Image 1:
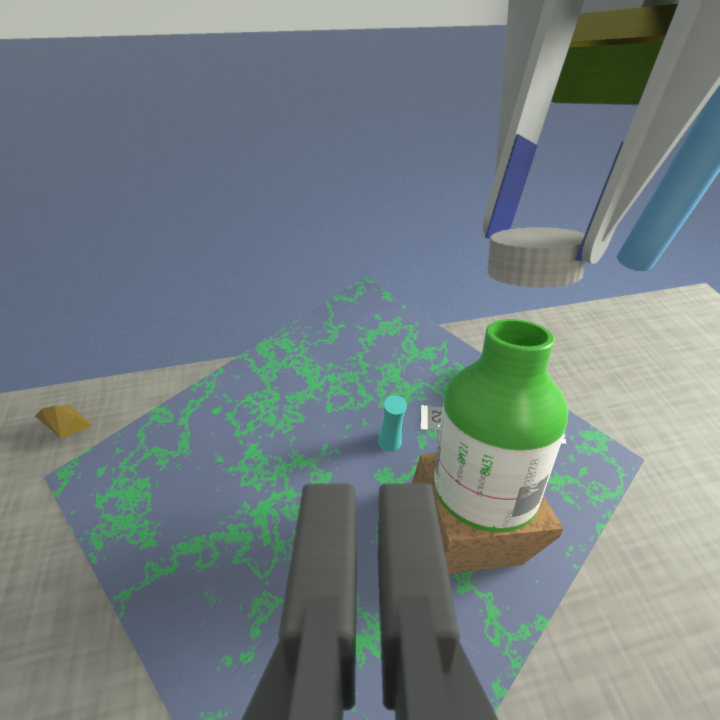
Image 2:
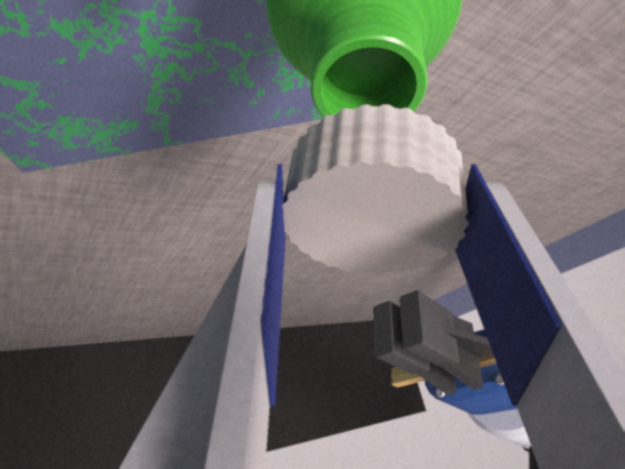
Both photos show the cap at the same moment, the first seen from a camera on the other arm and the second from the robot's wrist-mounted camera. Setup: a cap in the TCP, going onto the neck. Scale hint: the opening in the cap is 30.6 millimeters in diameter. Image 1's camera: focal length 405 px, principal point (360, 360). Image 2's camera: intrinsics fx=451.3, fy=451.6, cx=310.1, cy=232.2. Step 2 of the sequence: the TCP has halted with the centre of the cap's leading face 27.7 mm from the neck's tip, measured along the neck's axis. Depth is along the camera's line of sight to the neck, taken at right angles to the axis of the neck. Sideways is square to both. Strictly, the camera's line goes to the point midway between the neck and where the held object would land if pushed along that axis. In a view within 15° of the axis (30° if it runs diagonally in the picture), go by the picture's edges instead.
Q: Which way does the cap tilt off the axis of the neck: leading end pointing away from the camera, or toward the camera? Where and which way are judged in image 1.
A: toward
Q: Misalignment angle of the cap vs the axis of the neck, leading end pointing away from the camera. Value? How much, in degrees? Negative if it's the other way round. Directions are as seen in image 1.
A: -2
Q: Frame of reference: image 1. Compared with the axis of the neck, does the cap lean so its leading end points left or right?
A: right
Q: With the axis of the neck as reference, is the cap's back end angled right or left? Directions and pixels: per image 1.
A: left
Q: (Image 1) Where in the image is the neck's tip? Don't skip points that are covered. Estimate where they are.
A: (519, 332)
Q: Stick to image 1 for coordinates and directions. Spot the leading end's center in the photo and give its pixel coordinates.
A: (533, 273)
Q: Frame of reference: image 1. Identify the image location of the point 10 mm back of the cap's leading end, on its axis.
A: (536, 248)
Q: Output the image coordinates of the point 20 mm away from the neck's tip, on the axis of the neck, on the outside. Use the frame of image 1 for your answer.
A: (529, 290)
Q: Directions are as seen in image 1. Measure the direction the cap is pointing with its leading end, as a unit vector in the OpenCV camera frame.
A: [0.07, 0.88, 0.48]
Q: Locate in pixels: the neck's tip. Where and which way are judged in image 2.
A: (368, 90)
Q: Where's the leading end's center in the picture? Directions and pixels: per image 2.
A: (374, 172)
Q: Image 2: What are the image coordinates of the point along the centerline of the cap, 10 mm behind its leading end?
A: (372, 209)
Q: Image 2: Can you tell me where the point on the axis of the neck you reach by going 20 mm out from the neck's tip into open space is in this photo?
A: (372, 147)
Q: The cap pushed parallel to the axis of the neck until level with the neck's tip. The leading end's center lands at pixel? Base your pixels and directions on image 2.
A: (368, 90)
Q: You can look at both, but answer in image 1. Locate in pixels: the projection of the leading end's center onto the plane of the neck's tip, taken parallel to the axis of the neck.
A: (519, 333)
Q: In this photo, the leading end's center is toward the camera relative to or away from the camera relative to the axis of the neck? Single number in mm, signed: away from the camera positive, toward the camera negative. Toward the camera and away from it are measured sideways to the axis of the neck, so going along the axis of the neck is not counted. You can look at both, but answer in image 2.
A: 0.0
